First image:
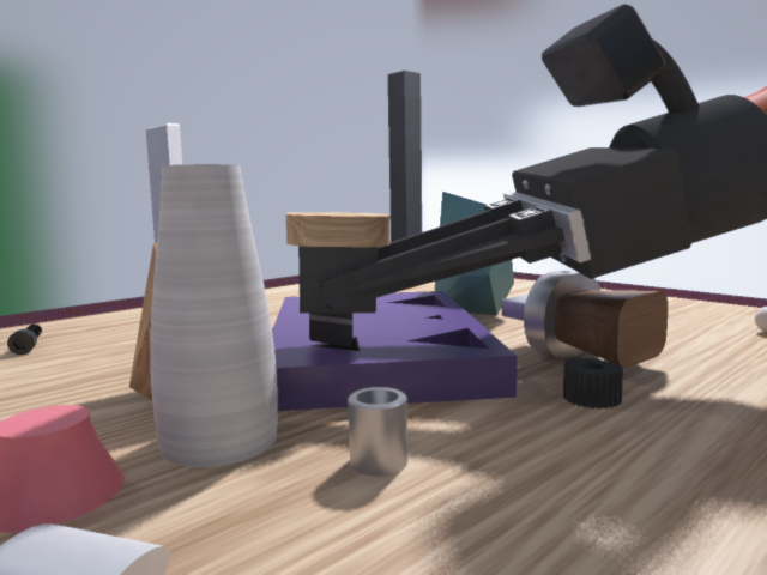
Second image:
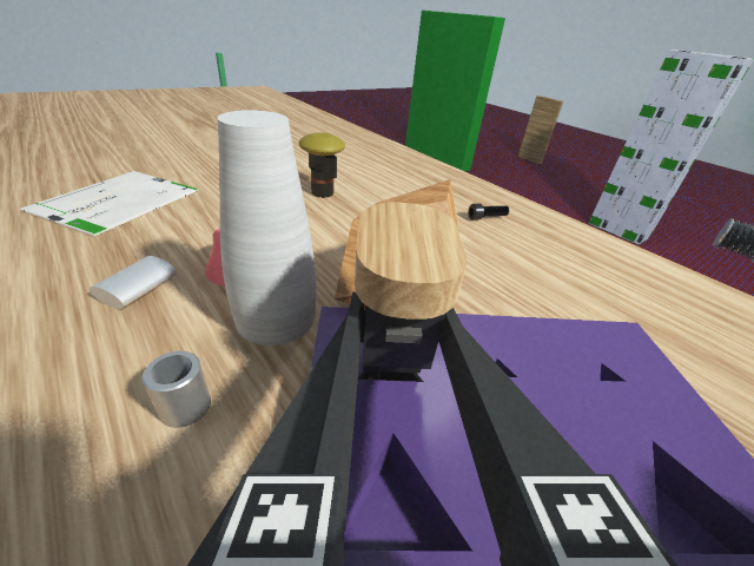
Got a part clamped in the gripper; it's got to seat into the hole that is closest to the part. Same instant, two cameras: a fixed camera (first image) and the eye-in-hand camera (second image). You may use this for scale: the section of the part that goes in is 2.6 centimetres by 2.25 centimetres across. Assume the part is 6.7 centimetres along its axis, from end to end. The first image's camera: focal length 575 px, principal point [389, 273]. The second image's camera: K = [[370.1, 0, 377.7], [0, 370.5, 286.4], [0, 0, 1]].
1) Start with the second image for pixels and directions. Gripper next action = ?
Tilt the part's rear end 2° away from the camera, pivoting on its lower end. Shift the part 2 mm toward the camera. Then guide it straight in.
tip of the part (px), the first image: [337, 340]
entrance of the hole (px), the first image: [341, 344]
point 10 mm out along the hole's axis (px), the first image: [341, 325]
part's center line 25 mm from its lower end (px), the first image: [338, 294]
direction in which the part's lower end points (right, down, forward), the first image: [-0.02, 0.99, 0.15]
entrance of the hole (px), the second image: [389, 365]
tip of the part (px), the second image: [391, 359]
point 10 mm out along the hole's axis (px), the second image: [391, 350]
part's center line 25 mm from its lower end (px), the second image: [396, 321]
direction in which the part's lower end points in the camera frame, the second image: [-0.08, 0.78, 0.63]
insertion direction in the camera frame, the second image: [-0.08, 0.80, 0.60]
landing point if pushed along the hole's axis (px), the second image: [390, 362]
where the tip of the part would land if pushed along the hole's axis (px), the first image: [337, 344]
